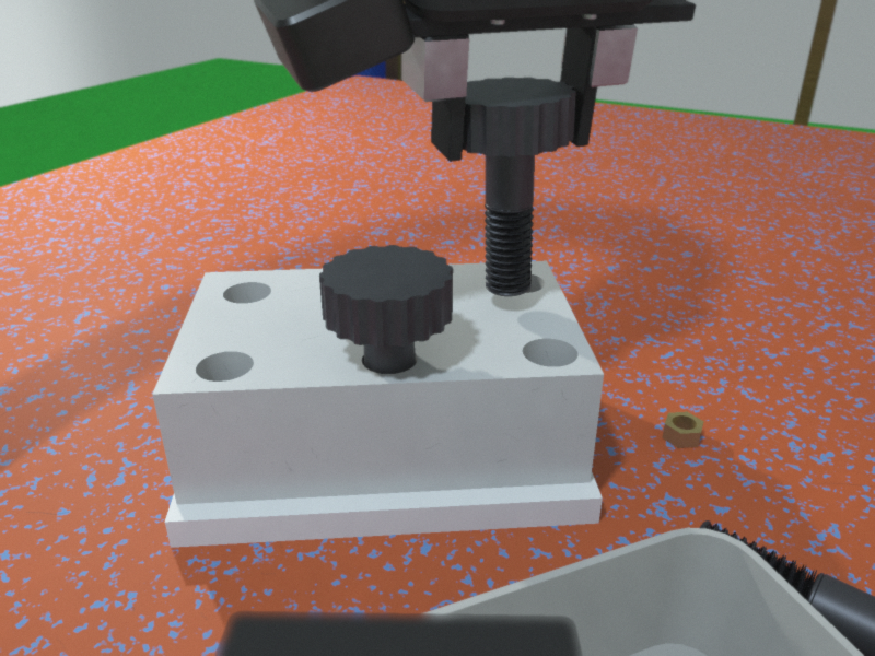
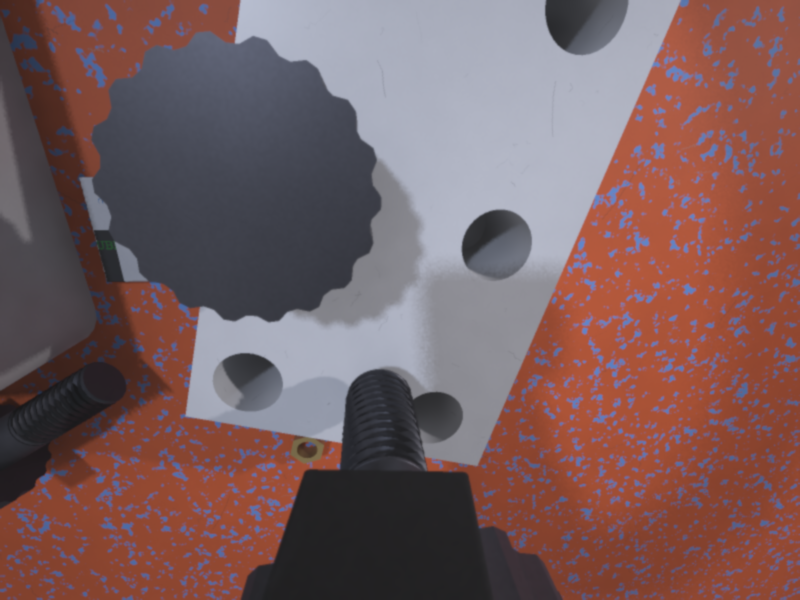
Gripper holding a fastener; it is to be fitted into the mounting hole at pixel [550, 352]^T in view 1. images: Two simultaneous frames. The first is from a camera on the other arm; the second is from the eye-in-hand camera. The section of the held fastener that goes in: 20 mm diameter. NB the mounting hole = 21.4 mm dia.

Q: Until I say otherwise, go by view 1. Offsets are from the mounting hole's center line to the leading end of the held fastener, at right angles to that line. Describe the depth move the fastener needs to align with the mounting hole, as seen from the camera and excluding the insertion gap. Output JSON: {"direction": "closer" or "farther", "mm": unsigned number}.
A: {"direction": "closer", "mm": 36}
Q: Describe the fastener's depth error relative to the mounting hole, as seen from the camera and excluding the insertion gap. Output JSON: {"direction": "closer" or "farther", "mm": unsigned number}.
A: {"direction": "farther", "mm": 36}
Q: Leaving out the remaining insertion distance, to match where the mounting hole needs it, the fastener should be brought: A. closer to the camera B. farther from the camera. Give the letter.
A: A
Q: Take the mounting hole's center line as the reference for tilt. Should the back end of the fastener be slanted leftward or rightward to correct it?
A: It should be slanted rightward.
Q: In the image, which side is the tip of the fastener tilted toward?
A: Right
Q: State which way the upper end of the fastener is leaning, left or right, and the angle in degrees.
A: Left, 2 degrees
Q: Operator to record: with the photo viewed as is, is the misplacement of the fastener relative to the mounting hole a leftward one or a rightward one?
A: Leftward
